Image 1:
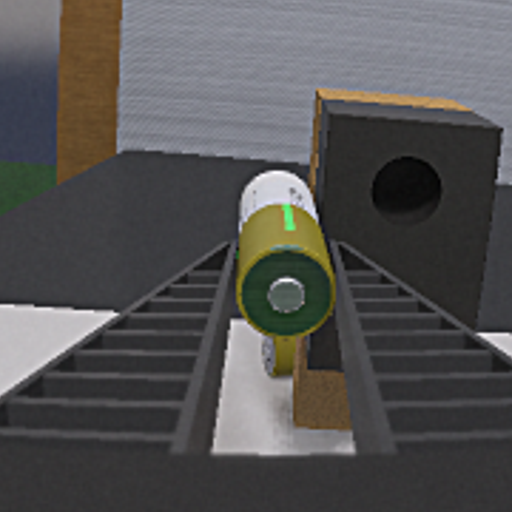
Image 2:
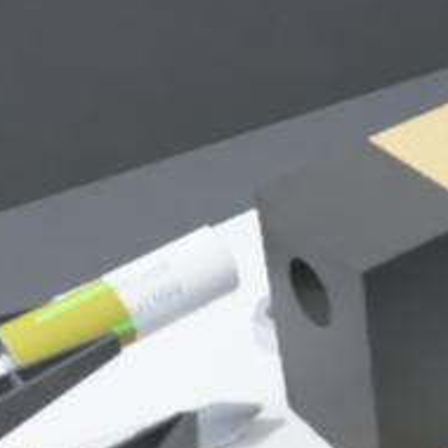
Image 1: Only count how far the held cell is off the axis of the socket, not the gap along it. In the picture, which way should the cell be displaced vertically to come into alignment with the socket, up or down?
Up

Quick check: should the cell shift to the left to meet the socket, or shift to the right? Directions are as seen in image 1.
It should shift to the right.

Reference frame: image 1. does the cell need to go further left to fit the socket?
no

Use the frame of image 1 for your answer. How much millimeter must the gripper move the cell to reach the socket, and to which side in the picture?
38.9 mm to the right

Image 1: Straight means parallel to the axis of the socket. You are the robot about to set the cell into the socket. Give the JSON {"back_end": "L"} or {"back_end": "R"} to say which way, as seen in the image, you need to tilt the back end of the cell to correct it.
{"back_end": "L"}

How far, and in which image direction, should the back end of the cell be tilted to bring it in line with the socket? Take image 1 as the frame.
2° to the left

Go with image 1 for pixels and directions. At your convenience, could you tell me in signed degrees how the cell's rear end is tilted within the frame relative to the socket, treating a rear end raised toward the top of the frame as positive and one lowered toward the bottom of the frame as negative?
-2°

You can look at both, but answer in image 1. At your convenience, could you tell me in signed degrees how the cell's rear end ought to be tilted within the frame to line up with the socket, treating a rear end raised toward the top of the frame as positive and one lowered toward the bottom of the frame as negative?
+2°

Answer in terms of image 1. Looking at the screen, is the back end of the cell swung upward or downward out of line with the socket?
downward
